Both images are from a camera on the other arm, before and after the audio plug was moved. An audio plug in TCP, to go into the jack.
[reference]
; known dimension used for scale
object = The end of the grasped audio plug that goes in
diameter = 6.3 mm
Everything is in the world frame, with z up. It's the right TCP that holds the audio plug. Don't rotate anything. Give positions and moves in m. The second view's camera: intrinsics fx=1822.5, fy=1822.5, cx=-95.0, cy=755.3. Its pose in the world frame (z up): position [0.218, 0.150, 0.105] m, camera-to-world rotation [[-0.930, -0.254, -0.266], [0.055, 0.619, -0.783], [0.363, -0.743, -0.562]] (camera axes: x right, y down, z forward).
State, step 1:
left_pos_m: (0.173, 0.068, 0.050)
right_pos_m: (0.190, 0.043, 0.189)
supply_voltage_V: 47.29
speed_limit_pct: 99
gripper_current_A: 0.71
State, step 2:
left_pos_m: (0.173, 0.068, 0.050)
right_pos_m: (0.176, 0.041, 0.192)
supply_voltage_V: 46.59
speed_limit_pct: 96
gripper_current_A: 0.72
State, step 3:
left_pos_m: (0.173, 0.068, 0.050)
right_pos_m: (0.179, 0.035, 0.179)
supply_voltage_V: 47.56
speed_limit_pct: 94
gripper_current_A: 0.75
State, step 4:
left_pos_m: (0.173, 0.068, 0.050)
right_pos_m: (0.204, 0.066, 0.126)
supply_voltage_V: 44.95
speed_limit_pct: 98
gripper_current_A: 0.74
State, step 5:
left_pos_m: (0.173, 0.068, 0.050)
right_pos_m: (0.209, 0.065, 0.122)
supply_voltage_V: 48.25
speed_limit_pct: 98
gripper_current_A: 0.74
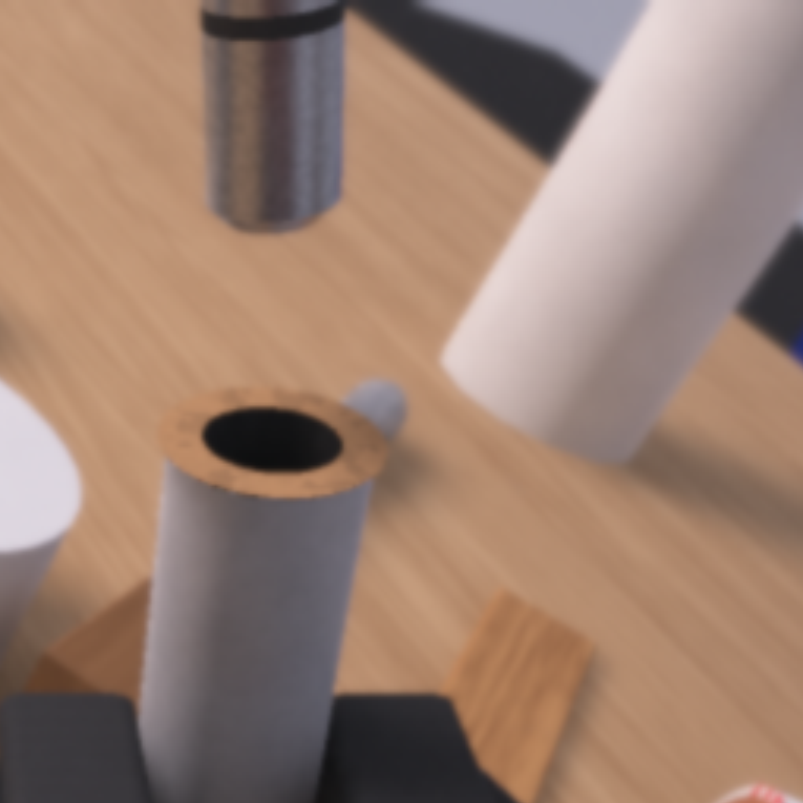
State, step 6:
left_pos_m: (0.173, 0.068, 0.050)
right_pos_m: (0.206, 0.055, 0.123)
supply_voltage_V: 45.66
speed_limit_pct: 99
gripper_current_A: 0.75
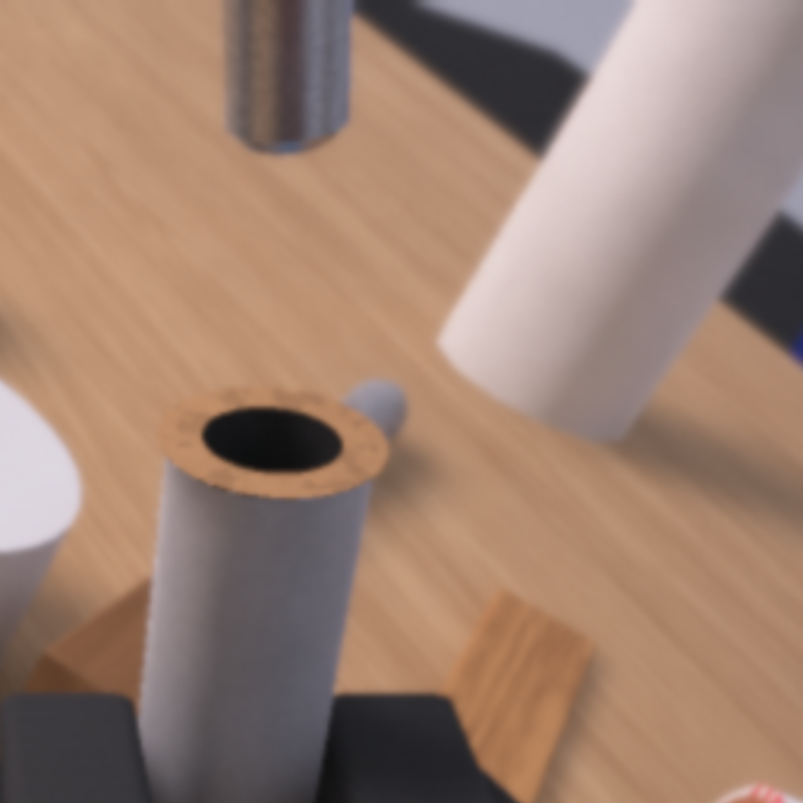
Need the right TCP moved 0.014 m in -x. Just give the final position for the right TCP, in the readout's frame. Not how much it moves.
(0.192, 0.055, 0.123)
